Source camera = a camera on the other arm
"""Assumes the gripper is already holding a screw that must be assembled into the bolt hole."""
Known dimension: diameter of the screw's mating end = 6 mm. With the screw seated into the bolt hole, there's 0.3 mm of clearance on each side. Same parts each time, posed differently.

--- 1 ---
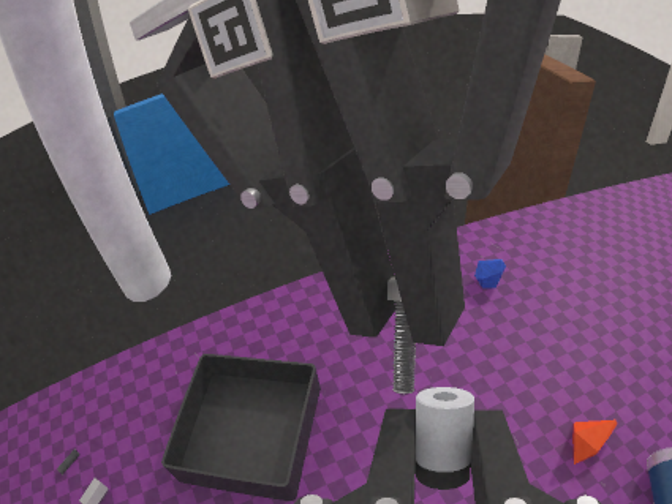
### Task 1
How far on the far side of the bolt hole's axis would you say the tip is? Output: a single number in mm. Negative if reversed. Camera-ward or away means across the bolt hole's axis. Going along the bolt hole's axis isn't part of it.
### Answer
+3.2
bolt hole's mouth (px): (445, 396)
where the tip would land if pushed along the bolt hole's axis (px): (403, 391)

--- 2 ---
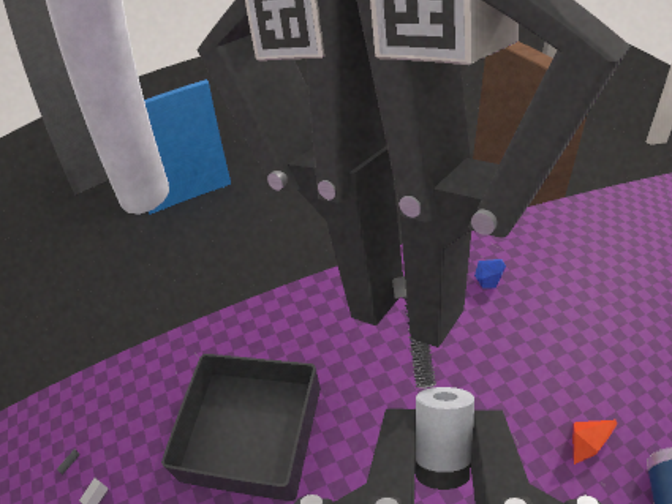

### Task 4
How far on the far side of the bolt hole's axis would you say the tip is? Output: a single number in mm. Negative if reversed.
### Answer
+5.7
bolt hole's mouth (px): (445, 396)
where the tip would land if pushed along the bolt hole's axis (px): (425, 388)

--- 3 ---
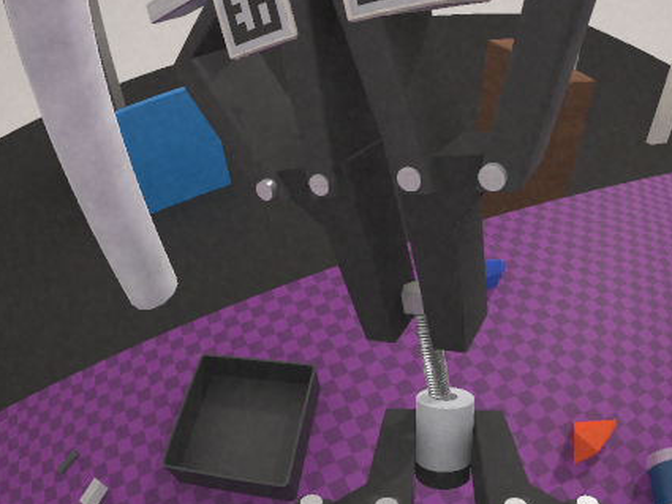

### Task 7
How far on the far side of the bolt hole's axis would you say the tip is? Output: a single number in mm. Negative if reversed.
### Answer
+0.3
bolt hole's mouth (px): (445, 396)
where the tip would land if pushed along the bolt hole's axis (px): (439, 395)

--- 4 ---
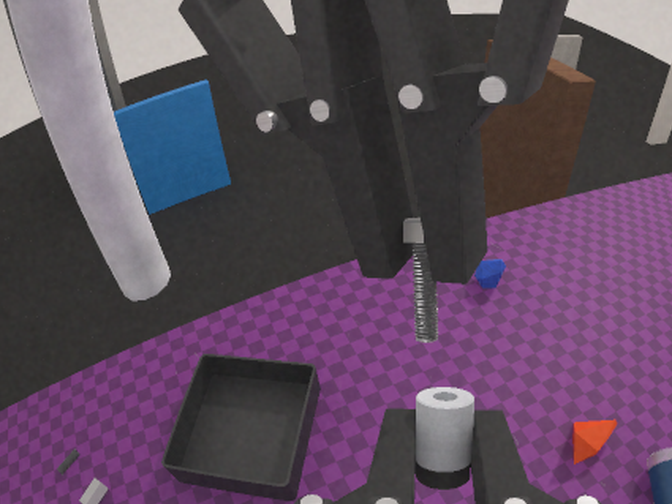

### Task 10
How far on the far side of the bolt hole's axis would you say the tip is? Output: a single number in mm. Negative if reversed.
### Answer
-1.1
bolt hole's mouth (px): (445, 396)
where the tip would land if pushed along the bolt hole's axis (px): (425, 397)

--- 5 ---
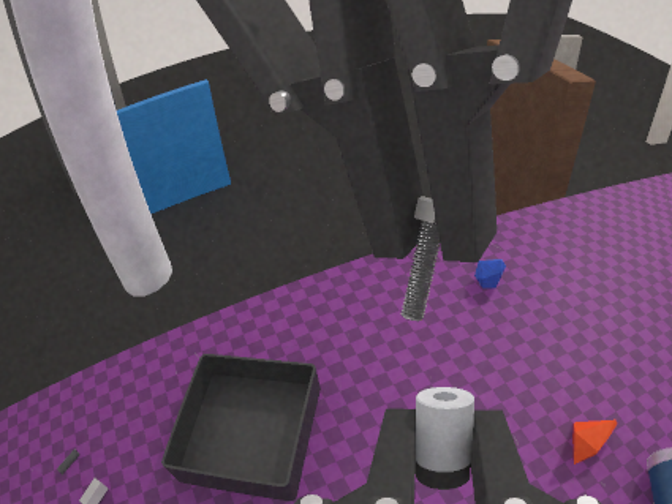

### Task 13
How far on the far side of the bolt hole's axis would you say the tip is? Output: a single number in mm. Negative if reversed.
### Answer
+1.0
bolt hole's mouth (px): (445, 396)
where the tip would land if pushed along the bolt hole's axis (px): (411, 394)

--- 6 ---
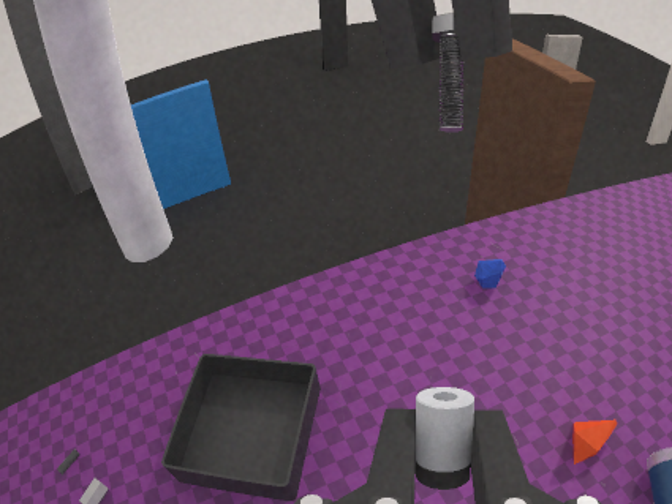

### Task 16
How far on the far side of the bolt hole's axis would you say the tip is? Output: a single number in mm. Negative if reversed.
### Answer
0.0
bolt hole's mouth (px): (445, 396)
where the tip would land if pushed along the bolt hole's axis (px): (445, 396)

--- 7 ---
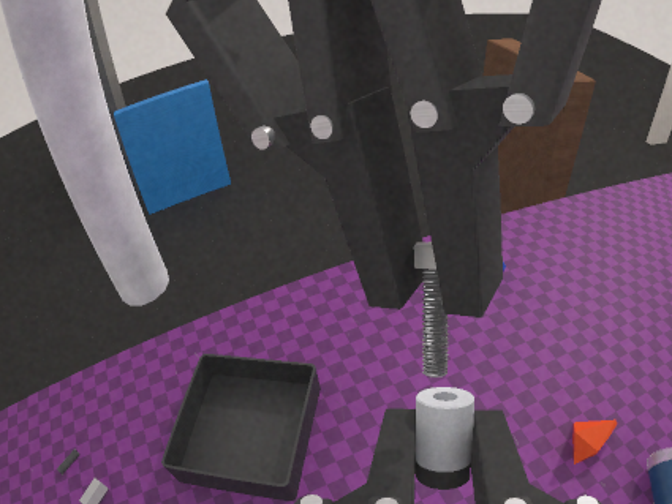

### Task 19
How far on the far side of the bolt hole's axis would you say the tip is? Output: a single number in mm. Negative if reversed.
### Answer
-11.7
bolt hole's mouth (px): (445, 396)
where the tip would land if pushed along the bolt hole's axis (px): (434, 413)
